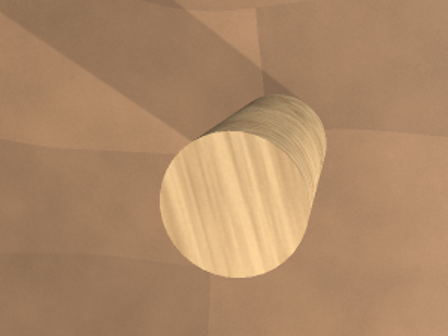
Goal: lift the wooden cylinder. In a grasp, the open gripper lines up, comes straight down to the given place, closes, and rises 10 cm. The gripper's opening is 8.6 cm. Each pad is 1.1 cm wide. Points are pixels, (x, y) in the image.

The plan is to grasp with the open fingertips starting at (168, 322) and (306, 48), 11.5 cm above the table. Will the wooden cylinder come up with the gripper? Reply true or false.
true
